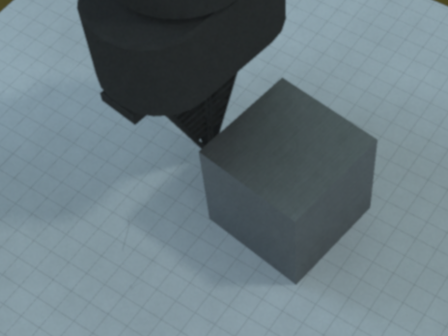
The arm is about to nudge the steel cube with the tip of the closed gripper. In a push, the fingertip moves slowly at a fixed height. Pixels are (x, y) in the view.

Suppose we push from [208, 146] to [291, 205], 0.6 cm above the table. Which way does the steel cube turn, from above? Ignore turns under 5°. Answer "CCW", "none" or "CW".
none
